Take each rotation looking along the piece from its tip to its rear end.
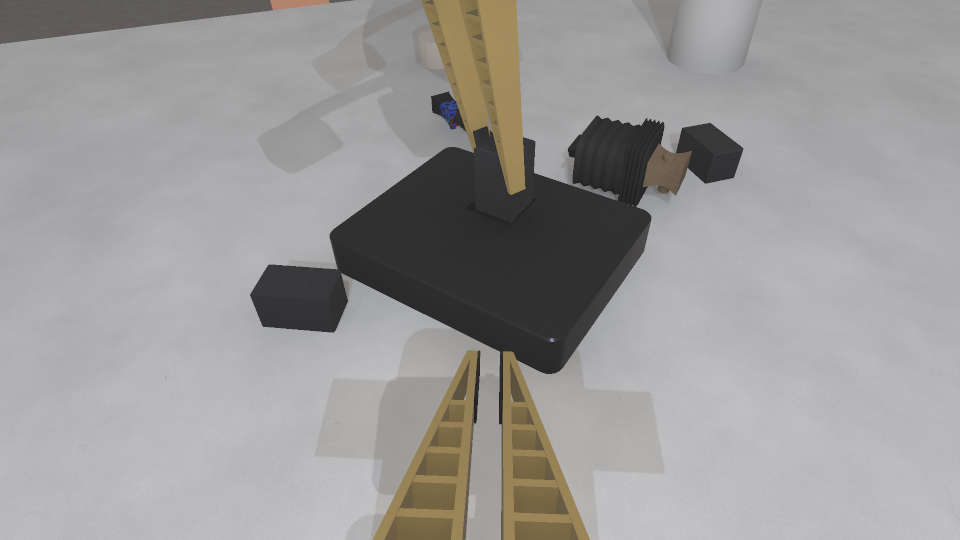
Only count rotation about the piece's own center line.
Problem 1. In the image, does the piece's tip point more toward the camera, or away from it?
away
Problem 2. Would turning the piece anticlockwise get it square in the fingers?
yes
